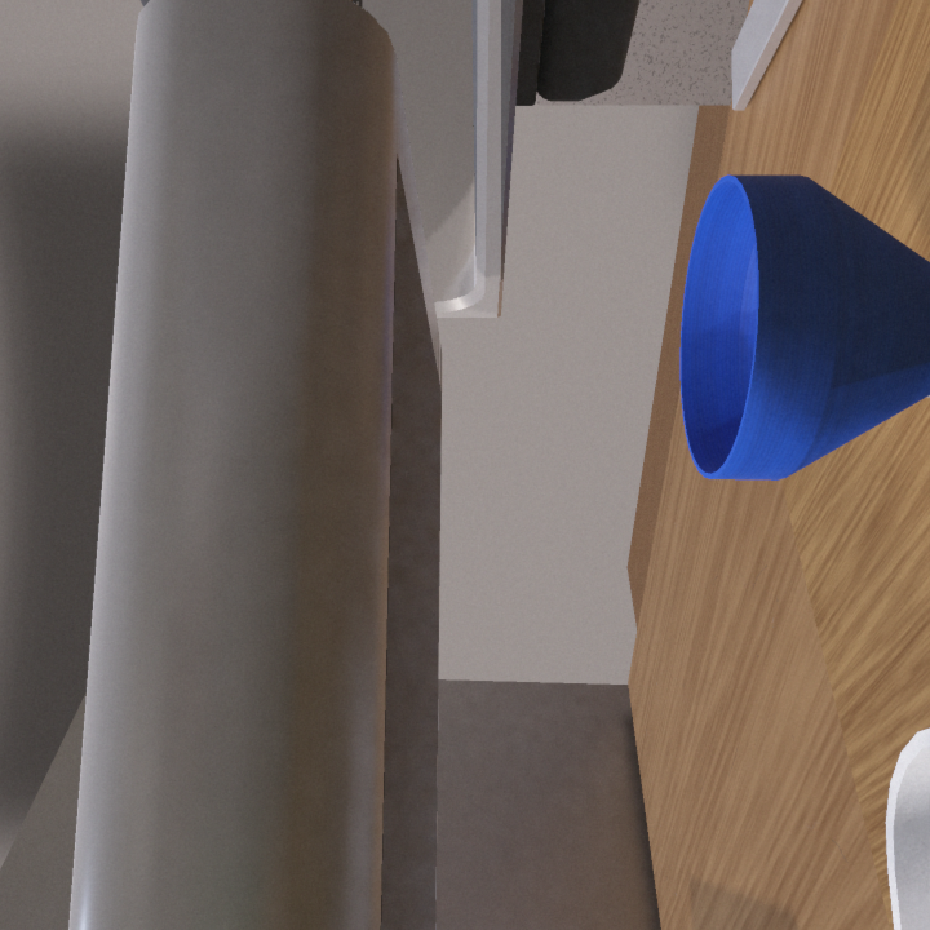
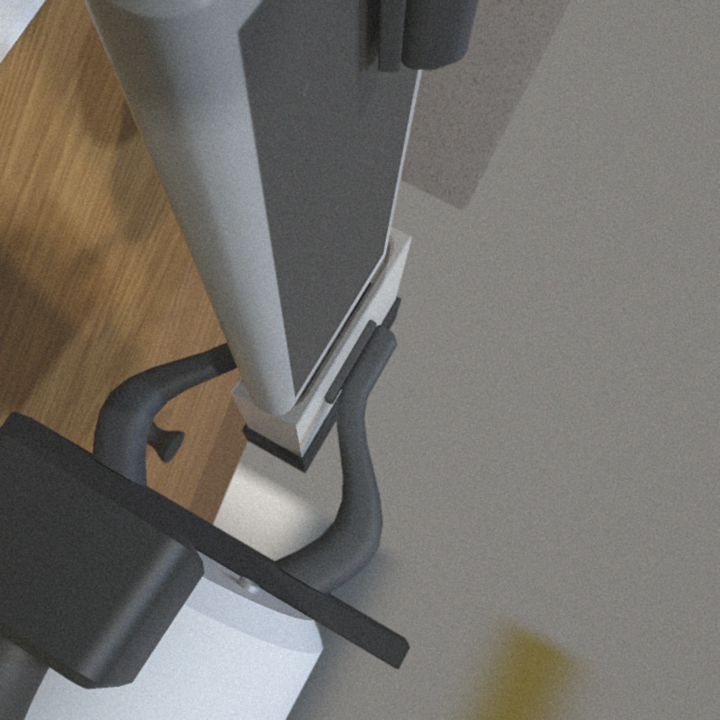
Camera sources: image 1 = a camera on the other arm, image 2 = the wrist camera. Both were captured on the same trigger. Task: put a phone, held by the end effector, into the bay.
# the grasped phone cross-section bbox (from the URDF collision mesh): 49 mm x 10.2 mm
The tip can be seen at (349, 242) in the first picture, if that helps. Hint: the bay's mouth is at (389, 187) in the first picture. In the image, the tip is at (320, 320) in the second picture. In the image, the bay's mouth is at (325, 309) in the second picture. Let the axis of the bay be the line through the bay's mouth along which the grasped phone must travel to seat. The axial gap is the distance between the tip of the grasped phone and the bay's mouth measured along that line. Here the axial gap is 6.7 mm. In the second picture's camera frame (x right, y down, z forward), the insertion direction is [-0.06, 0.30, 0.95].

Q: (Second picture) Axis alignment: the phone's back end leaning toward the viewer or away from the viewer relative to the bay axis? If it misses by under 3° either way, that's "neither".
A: neither
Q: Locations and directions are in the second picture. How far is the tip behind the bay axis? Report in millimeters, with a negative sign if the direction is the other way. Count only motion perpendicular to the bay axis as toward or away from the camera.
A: -5.5
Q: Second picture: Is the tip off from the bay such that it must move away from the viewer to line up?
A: yes
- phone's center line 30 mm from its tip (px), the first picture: (335, 719)
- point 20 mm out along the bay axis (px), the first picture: (383, 458)
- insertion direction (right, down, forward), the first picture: [0.01, -0.99, 0.15]
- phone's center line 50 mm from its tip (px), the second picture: (319, 196)
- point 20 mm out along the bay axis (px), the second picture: (325, 271)
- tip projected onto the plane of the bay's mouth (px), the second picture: (320, 331)
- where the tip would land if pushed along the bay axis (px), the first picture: (352, 147)
